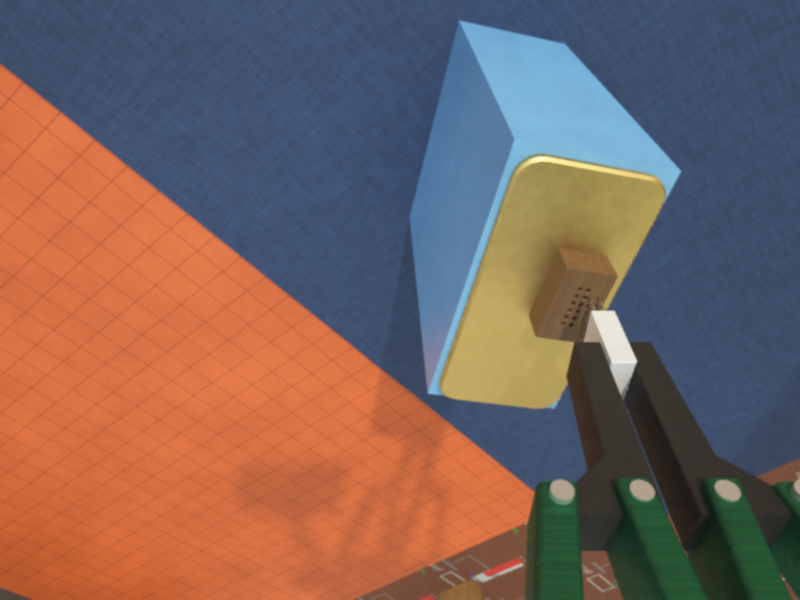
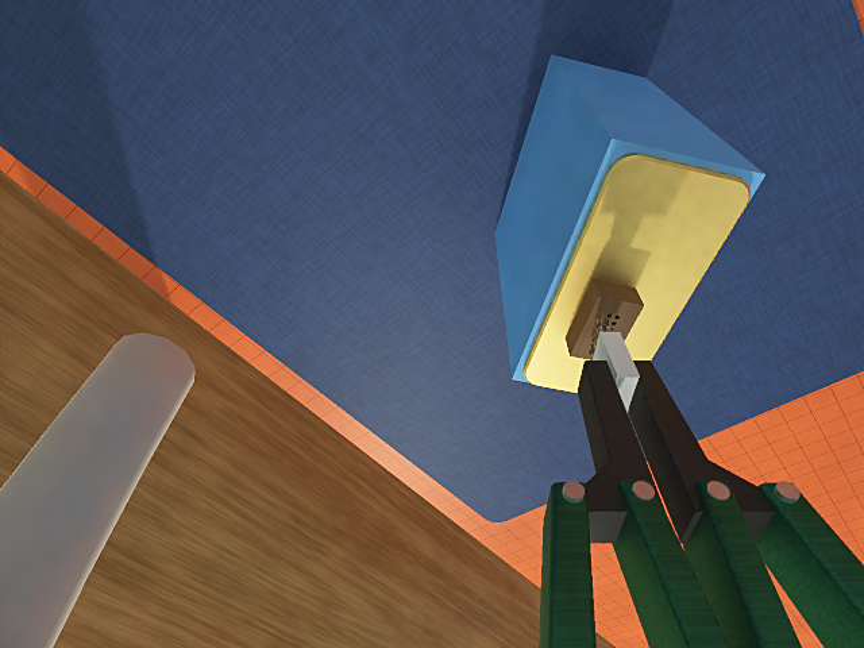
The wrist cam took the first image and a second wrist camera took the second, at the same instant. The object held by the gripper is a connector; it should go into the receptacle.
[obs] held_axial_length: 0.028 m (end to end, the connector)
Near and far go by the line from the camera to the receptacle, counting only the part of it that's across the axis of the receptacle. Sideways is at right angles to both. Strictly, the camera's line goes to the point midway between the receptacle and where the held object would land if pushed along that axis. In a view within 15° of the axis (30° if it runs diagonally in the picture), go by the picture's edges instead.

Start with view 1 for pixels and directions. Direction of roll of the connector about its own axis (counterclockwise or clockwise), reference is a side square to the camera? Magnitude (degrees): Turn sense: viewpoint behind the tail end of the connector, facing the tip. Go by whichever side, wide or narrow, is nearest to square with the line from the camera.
Clockwise, 27 deg
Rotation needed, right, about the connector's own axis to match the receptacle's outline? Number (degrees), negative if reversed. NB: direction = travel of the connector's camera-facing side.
+12
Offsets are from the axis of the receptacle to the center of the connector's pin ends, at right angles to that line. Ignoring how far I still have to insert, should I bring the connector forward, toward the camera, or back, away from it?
I should bring it forward.
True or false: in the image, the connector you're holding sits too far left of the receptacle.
False
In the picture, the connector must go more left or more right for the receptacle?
More left
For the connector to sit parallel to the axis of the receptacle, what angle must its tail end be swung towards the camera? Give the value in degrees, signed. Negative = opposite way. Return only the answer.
-1
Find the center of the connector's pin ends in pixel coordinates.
[589, 315]
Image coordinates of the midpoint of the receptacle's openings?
[575, 307]
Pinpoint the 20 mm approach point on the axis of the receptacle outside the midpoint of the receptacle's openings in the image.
[596, 355]
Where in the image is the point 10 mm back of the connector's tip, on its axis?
[598, 338]
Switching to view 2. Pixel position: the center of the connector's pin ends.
[597, 336]
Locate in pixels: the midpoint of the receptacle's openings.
[605, 331]
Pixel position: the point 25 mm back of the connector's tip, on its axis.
[619, 390]
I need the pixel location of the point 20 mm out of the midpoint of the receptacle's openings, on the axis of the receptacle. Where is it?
[620, 373]
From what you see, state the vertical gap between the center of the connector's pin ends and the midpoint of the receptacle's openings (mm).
3 mm
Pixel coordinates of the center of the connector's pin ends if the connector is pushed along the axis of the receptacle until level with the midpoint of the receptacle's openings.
[595, 330]
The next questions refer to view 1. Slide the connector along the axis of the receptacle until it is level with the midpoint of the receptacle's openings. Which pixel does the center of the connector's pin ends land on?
[586, 309]
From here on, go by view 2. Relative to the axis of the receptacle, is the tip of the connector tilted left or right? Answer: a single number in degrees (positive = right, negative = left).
-2
